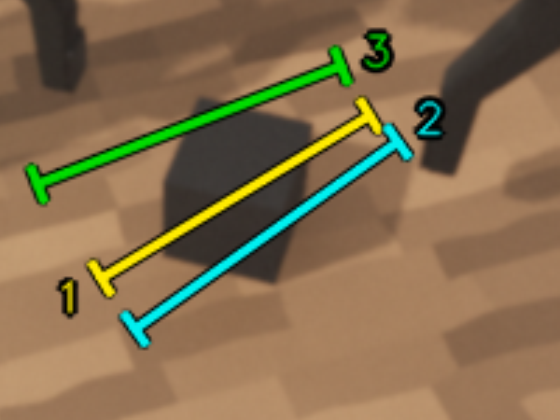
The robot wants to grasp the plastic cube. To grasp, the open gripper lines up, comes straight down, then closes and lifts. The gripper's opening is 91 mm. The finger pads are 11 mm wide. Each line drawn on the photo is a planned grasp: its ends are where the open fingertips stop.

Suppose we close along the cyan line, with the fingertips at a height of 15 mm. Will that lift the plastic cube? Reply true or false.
false
